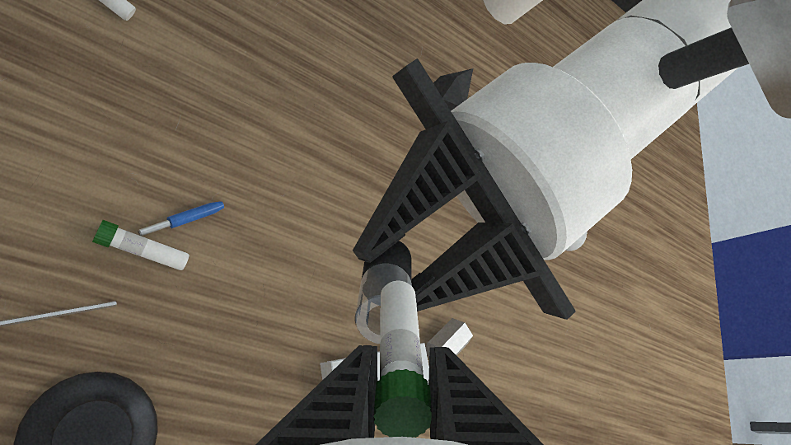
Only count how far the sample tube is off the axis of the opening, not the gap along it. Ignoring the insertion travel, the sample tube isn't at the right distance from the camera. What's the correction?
Move it farther from the camera.
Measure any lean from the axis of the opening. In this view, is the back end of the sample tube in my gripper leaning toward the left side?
No
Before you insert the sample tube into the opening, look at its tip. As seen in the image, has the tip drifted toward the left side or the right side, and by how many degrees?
The left side, 3 degrees
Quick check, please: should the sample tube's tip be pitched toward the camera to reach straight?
No
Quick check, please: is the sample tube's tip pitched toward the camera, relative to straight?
Yes
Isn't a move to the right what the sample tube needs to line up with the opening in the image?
No
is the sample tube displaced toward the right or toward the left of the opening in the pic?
toward the right
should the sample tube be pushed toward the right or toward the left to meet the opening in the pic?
toward the left
